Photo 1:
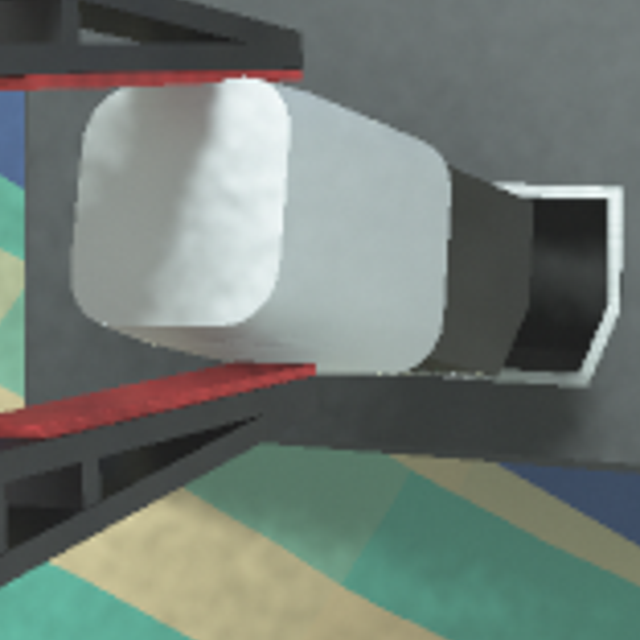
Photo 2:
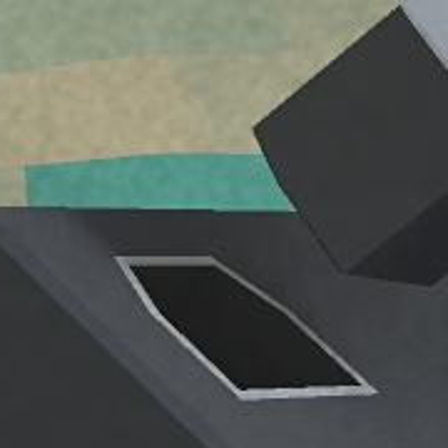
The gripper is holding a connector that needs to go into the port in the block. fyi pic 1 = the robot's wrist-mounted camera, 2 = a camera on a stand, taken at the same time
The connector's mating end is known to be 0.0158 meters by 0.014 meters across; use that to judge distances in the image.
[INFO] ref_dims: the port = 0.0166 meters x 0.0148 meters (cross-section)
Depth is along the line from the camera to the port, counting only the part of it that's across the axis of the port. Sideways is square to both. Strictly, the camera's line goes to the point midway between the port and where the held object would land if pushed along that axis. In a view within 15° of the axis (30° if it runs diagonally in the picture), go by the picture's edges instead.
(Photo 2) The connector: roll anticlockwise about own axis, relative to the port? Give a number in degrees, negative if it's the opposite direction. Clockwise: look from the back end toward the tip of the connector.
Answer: +3
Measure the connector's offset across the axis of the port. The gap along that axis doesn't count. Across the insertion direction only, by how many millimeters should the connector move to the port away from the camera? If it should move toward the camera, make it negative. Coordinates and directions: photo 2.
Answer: -2 mm
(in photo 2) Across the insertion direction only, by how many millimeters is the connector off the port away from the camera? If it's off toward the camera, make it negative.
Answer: +2 mm
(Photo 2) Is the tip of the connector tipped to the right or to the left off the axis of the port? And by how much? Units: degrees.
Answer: 16° left
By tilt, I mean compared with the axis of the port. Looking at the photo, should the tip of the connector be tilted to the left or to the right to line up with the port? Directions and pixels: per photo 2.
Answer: To the right.
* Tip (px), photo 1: [444, 290]
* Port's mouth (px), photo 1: [515, 283]
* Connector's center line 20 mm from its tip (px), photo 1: [315, 247]
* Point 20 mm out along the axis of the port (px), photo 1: [430, 305]
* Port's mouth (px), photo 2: [235, 325]
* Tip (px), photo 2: [333, 208]
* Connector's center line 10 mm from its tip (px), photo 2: [433, 126]
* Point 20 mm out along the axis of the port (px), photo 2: [373, 117]
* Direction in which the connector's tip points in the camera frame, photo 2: [-0.64, 0.64, 0.41]
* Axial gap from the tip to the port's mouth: 12 mm
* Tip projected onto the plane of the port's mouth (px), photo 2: [253, 328]
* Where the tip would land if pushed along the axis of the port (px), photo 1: [492, 278]
